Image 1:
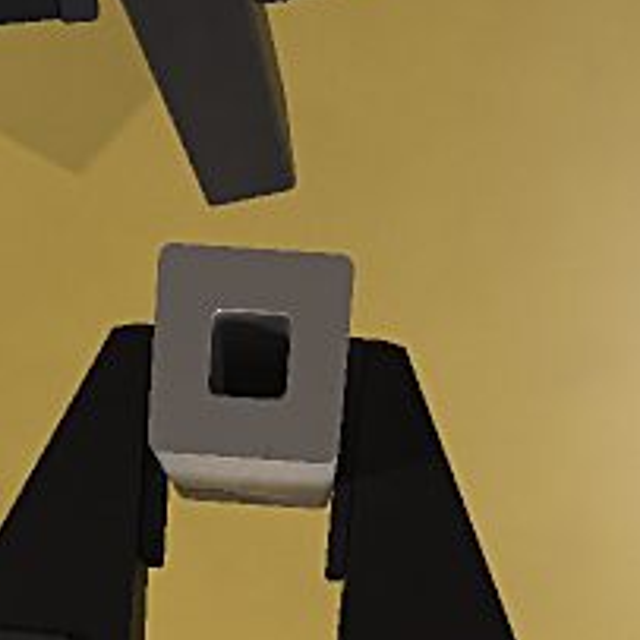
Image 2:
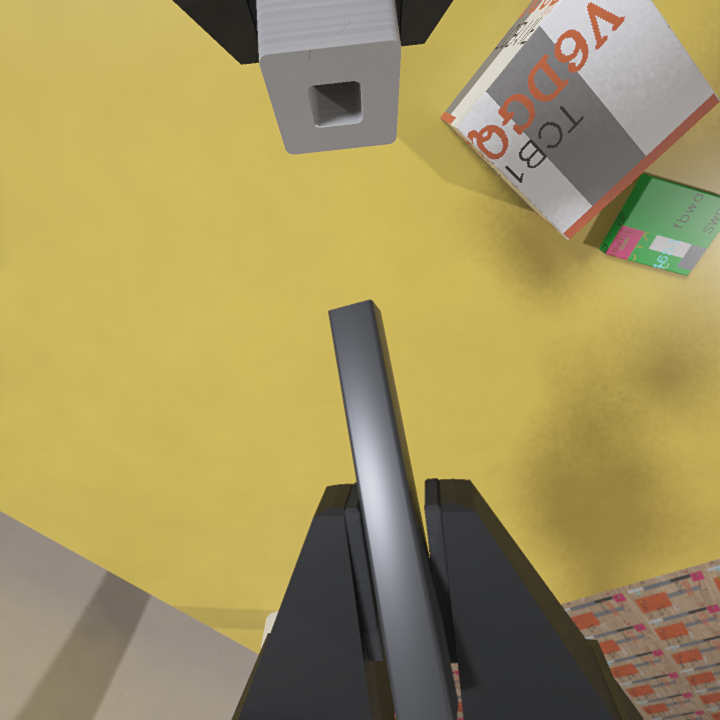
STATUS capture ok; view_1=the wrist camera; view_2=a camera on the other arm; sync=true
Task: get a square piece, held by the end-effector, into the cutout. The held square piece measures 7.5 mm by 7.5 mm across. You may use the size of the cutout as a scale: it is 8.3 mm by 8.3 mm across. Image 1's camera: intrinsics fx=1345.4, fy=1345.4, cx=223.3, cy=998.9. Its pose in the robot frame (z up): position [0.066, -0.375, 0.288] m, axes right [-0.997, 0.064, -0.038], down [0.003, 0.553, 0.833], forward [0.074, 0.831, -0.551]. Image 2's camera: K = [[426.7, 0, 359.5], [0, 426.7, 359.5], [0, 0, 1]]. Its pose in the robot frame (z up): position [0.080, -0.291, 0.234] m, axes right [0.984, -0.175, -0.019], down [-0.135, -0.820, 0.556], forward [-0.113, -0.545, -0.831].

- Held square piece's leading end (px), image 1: (245, 148)
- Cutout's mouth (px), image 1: (249, 354)
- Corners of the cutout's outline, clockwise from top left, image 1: (213, 309), (292, 314), (285, 400), (207, 394)
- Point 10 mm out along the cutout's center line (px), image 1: (246, 329)
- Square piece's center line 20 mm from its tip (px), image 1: (207, 29)
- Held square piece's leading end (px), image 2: (355, 311)
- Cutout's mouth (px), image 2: (336, 105)
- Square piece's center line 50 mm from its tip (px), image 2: (417, 649)
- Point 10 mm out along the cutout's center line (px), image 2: (340, 158)
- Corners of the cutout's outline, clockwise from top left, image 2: (306, 87), (360, 81), (362, 122), (314, 127)
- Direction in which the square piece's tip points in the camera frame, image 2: [-0.17, -0.96, 0.23]
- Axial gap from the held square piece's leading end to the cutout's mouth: 33.0 mm
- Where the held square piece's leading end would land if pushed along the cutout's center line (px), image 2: (339, 140)
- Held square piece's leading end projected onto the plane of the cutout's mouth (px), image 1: (257, 274)

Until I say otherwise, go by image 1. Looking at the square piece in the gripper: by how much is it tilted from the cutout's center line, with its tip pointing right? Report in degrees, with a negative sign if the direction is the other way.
5

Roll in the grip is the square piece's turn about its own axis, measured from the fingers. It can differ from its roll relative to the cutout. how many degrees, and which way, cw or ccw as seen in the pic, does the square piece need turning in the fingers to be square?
4° cw

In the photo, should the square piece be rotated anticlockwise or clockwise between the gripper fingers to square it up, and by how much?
It should be rotated 4° clockwise between the fingers.

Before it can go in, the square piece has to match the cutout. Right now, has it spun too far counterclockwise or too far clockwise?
counterclockwise

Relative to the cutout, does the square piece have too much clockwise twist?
No.

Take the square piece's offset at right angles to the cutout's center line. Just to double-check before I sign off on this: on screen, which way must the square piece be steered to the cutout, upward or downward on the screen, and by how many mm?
Downward, 7.8 mm

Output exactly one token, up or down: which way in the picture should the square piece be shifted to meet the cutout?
down
